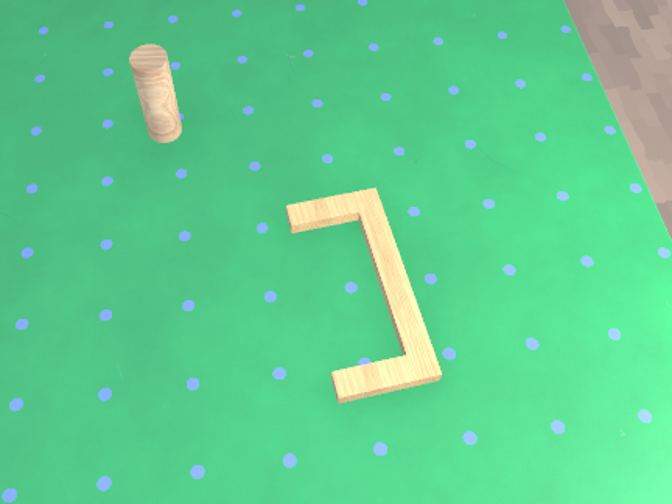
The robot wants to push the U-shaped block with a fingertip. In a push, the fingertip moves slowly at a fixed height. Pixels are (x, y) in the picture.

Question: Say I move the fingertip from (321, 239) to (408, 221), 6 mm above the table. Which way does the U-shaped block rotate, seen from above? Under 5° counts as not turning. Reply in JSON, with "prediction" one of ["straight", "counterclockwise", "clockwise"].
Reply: {"prediction": "clockwise"}
